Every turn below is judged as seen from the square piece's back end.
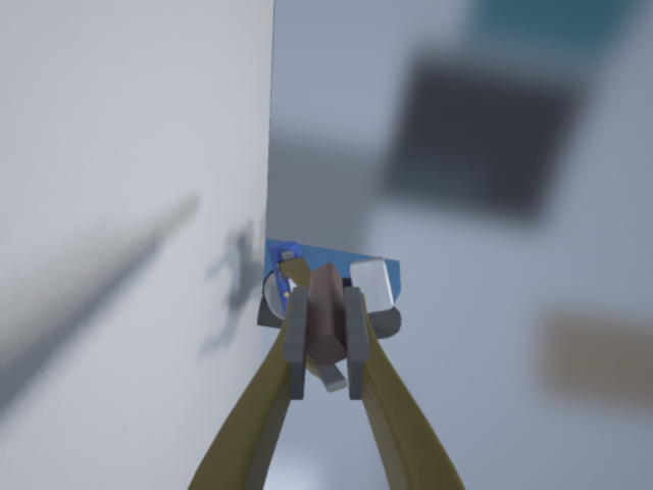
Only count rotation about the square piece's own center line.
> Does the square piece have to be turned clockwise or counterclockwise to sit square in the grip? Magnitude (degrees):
clockwise, 31.4°
